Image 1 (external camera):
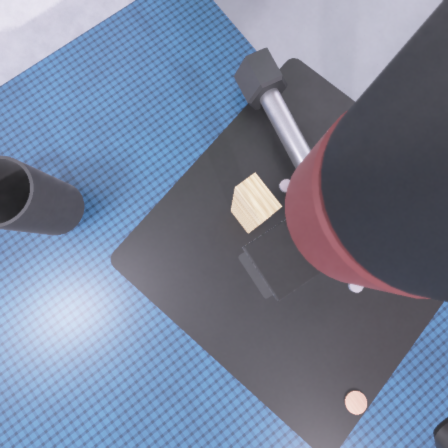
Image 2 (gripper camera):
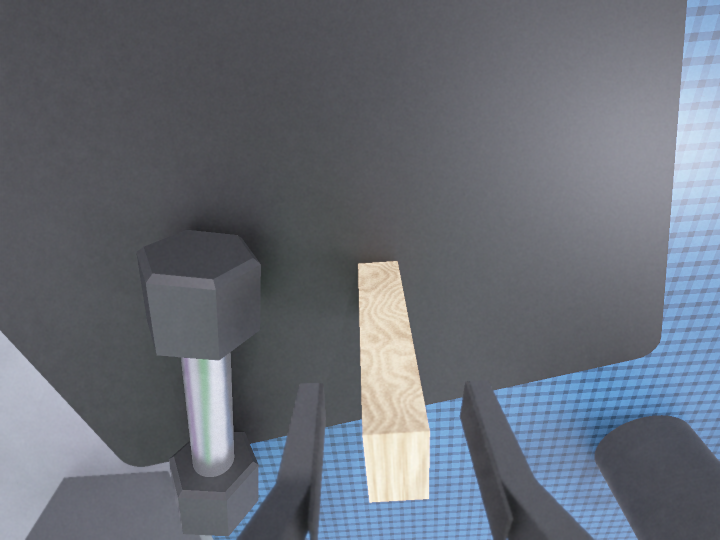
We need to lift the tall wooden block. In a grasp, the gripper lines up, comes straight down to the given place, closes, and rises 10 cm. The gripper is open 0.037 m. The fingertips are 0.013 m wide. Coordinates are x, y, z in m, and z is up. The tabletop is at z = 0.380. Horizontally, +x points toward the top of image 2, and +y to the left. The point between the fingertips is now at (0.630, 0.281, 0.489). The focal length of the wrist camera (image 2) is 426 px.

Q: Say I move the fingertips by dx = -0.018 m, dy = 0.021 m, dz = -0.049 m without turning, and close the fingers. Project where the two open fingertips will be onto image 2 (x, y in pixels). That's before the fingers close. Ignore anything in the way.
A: (279, 336) and (374, 335)

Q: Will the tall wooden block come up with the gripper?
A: No

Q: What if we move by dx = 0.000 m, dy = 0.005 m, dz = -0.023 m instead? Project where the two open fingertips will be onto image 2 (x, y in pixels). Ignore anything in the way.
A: (312, 345) and (429, 344)

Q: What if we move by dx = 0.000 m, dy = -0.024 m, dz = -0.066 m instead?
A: (392, 273) and (483, 272)

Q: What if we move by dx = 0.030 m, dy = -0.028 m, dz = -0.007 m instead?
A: (433, 293) and (581, 291)

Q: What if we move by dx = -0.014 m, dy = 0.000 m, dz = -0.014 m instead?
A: (329, 396) and (446, 394)

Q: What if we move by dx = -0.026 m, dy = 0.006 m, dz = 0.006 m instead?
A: (305, 481) and (433, 478)

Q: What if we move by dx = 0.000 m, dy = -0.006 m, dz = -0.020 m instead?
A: (349, 350) and (468, 348)
